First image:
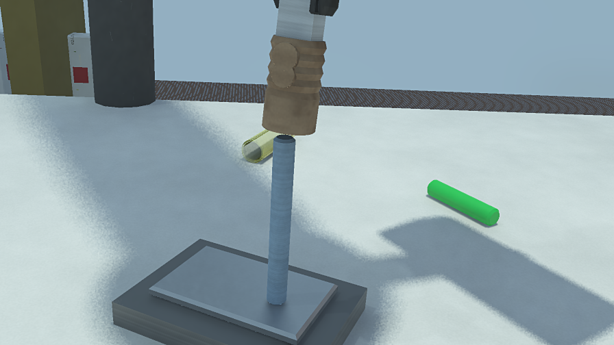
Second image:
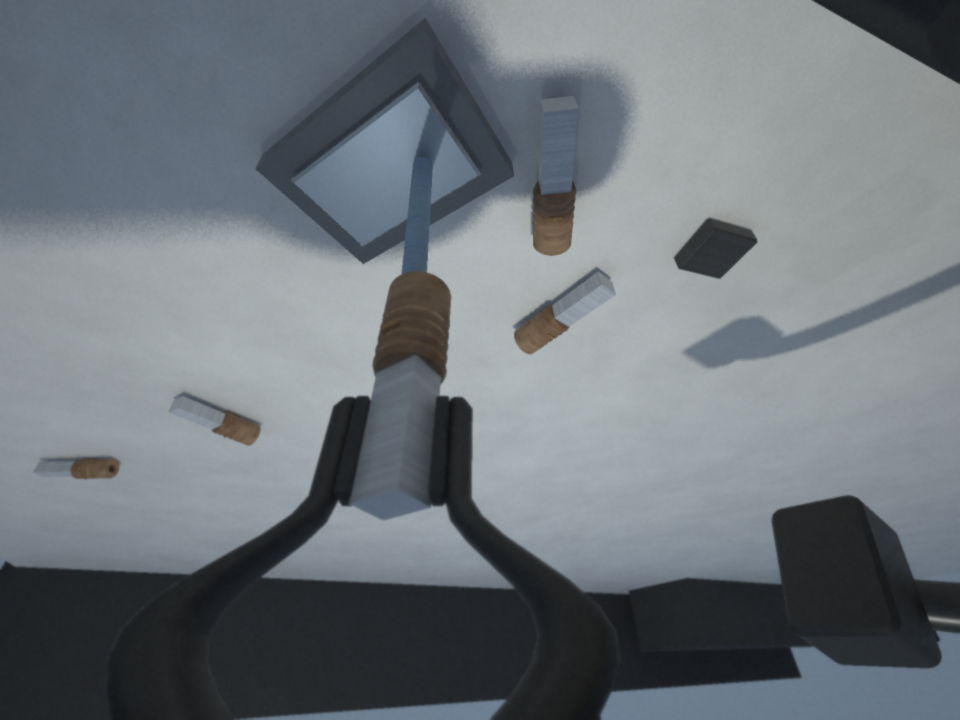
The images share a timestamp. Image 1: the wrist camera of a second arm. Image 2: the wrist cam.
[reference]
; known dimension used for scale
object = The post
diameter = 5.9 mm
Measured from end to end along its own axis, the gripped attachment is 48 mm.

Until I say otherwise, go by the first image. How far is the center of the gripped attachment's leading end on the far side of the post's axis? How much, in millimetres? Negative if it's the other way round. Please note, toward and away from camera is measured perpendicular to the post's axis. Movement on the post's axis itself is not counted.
-1.5
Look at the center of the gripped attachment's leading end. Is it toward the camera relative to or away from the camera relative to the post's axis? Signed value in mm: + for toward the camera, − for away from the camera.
1.5
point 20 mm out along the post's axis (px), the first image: (288, 60)
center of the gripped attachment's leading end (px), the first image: (288, 128)
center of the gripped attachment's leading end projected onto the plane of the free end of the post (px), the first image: (288, 139)
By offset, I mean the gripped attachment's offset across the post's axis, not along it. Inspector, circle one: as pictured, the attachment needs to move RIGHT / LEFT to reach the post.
Left
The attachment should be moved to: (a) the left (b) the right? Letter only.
a
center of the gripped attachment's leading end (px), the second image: (420, 295)
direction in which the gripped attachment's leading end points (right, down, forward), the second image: [0.00, -0.75, 0.66]
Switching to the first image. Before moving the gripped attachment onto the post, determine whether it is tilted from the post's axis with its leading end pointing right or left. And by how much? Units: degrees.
left, 4°
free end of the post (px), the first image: (284, 137)
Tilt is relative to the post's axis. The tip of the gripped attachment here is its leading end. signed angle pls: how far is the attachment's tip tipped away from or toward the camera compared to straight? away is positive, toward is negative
-5°
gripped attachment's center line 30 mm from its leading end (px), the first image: (303, 8)
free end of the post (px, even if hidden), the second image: (413, 287)
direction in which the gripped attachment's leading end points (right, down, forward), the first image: [-0.13, 0.95, 0.29]
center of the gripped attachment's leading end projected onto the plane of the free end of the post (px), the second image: (420, 287)
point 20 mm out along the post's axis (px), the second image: (407, 358)
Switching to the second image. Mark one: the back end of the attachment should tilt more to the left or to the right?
right
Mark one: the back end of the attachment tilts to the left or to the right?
left
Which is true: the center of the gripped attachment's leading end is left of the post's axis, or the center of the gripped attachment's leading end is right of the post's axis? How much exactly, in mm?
right, 1.7 mm
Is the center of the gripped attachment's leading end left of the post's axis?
no
